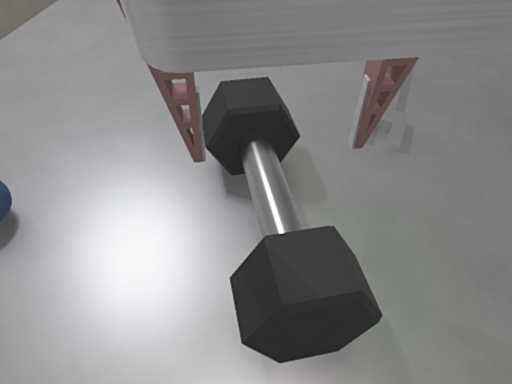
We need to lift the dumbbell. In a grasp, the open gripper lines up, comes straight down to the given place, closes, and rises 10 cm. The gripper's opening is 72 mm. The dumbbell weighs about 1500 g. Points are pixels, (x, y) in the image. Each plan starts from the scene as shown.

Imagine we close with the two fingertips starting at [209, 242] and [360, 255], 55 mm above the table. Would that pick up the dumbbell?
No.

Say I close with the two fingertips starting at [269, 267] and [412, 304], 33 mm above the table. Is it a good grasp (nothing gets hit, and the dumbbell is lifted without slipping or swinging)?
No.
